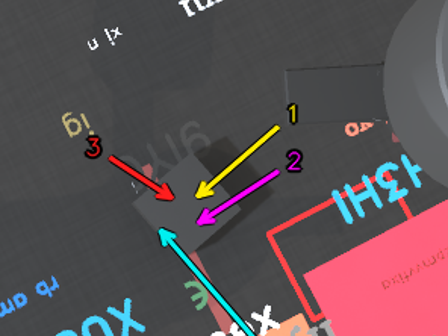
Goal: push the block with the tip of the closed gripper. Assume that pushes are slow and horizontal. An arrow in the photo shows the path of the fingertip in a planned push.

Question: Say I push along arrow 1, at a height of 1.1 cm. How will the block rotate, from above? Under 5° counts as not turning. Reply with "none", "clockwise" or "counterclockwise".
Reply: none
